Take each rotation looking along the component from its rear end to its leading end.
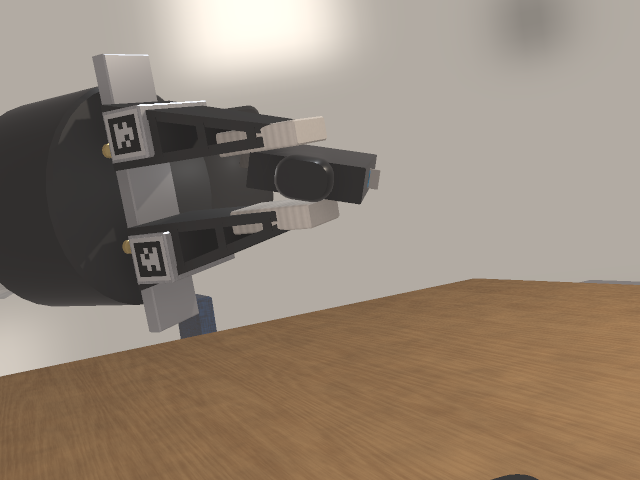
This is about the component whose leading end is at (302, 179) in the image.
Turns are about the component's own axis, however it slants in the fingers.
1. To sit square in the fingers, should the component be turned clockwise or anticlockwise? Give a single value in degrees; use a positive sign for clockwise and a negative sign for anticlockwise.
16.9
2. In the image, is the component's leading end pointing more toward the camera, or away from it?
toward
